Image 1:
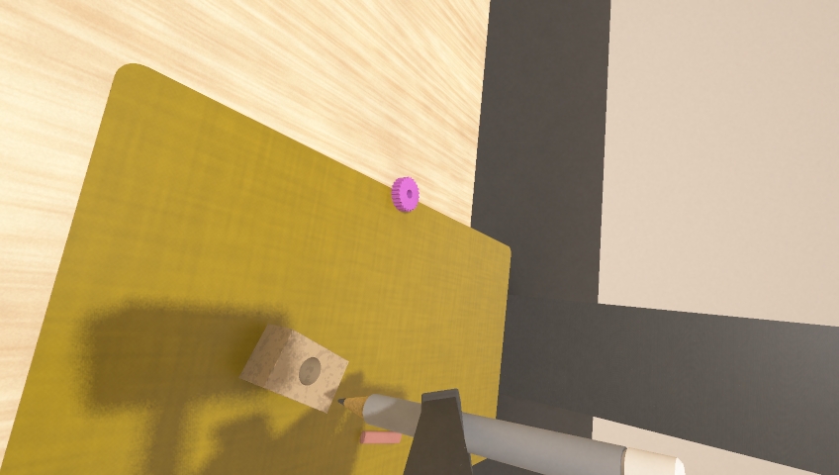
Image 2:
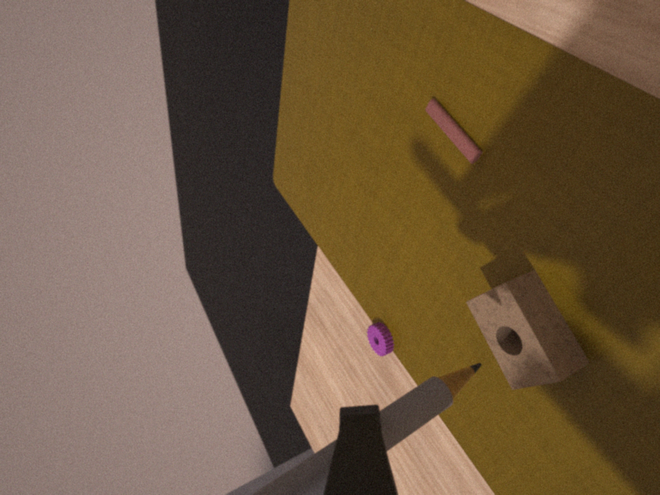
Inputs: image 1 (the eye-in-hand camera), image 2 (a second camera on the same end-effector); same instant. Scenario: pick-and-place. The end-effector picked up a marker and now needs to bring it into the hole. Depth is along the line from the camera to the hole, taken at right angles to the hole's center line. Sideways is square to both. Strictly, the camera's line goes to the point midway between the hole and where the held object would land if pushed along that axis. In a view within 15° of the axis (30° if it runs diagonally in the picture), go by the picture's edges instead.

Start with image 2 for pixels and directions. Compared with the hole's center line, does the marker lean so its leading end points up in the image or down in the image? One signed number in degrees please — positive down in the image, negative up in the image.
-4.4

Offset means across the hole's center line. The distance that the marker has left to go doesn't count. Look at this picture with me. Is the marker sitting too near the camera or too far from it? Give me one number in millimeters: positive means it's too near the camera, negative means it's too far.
+8 mm

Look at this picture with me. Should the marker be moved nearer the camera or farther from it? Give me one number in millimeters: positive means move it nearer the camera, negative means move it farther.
-8 mm

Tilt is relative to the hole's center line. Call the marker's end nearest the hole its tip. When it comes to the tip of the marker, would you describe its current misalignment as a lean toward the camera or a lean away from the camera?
Toward

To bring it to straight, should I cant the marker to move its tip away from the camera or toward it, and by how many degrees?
Tip away from the camera, 4.1°
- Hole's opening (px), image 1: (310, 371)
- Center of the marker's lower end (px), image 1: (338, 400)
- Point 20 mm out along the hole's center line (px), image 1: (336, 379)
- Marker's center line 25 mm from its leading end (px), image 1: (377, 410)
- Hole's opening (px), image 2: (508, 340)
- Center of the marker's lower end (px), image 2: (480, 364)
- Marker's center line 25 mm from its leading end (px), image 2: (436, 394)
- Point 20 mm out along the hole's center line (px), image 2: (479, 356)
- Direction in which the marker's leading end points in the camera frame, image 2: [0.83, -0.34, 0.44]
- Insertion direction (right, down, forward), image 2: [0.85, -0.24, 0.47]
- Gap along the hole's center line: 28 mm
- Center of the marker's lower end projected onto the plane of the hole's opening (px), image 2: (524, 340)
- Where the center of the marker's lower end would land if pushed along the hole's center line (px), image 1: (300, 386)

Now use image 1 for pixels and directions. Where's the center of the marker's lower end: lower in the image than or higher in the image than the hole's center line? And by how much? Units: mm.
8 mm lower

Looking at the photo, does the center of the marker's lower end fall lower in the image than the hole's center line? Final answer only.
Yes

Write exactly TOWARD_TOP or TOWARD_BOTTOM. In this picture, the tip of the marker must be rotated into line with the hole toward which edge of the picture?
TOWARD_TOP

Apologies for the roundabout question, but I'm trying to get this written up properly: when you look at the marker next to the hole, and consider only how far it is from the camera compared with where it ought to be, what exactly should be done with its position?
Move it farther from the camera

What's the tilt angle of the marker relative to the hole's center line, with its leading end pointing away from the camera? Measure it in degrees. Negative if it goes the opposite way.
4.7

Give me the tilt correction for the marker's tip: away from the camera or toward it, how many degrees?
Toward the camera, 4.7°
